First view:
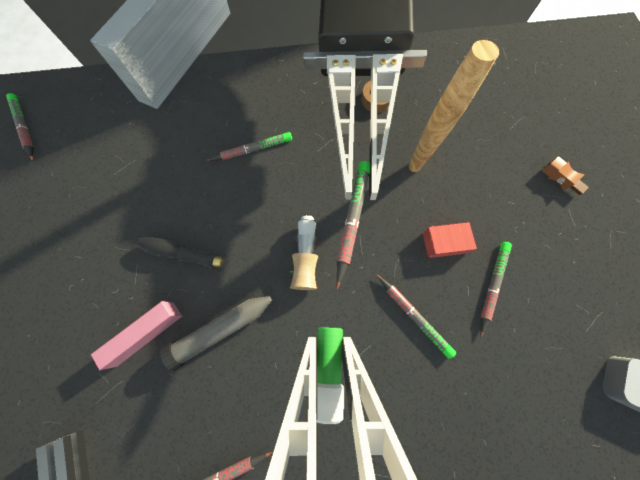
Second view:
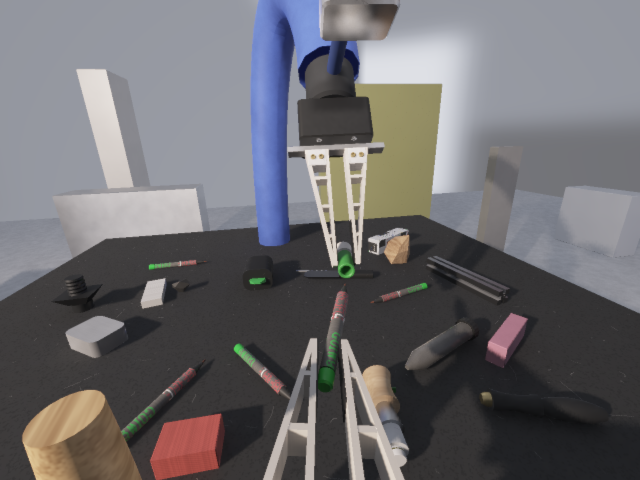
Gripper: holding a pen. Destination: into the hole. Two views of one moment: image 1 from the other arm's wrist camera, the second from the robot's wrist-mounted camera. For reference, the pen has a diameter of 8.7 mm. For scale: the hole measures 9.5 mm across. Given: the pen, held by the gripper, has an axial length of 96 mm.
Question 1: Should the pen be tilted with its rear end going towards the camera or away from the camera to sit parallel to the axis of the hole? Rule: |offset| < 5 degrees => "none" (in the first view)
none
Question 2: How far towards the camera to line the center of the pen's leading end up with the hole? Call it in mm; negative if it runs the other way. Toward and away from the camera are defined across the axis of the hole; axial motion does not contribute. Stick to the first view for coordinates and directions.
-1.2
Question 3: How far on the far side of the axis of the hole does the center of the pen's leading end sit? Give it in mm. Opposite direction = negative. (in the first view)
-1.2
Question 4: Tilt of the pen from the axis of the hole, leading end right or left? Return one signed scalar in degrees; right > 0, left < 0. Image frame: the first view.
-11
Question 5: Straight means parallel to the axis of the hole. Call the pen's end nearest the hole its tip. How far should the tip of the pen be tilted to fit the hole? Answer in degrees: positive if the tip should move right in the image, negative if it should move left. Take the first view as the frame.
+11°
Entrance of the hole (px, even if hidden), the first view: (330,328)
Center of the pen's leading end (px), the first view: (337,288)
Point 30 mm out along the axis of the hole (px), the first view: (332,278)
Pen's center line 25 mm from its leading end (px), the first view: (345,251)
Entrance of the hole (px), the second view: (346,271)
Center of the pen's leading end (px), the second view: (345,283)
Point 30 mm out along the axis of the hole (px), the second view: (349,289)
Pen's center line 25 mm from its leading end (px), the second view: (341,302)
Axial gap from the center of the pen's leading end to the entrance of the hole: 23.5 mm
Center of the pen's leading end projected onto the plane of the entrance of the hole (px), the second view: (343,269)
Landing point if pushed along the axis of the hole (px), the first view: (335,328)
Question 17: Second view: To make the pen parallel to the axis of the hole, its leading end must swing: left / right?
Left
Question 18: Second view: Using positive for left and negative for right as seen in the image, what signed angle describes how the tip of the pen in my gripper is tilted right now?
-11°
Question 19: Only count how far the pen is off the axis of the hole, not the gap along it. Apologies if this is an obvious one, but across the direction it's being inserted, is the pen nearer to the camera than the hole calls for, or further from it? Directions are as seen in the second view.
nearer
